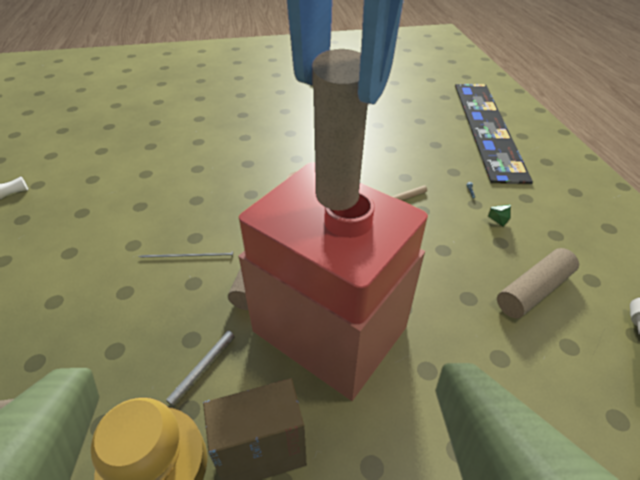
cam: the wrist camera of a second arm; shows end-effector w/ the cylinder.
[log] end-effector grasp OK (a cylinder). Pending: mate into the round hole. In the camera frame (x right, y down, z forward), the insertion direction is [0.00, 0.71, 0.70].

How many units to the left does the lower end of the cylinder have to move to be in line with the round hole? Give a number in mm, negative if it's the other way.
-6.0
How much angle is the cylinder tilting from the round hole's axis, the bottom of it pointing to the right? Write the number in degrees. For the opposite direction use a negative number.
0
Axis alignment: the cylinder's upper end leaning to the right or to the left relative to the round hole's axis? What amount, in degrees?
0 deg
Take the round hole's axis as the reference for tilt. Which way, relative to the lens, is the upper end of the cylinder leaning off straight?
Toward the lens
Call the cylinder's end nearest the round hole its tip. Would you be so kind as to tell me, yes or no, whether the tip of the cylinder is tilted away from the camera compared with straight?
Yes
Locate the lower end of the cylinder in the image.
(337, 193)
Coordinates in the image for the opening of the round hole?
(349, 204)
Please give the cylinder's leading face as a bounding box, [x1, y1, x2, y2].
[315, 177, 359, 210]
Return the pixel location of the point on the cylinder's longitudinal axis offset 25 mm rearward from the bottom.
(338, 153)
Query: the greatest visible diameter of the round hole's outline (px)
43
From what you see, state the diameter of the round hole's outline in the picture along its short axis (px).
28
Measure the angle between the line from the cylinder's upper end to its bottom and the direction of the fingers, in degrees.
0
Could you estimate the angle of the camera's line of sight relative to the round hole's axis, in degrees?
50
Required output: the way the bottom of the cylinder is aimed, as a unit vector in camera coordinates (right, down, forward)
[0.01, 0.58, 0.82]
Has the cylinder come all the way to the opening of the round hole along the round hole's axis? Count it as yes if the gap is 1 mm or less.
No
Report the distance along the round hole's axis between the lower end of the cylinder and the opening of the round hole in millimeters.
7.3 mm
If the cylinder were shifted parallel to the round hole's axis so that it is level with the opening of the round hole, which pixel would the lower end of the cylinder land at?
(336, 205)
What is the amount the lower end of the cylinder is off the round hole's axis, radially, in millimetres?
6.1
